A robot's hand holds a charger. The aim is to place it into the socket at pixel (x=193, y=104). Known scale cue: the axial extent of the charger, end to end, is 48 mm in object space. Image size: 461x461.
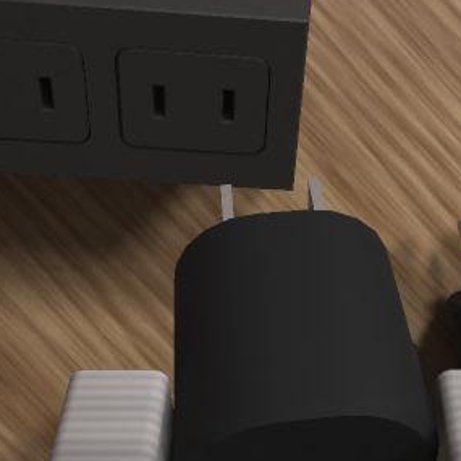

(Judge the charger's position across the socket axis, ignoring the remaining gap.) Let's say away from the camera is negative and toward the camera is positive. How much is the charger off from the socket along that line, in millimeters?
+8.5 mm

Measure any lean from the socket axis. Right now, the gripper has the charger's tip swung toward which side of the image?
Left

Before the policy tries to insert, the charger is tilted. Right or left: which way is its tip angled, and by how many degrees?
Left, 7 degrees

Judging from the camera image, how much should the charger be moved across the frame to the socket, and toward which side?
14.2 mm toward the left

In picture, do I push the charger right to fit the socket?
No

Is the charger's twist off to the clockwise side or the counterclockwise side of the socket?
counterclockwise

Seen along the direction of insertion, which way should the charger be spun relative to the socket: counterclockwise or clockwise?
It should be spun clockwise.
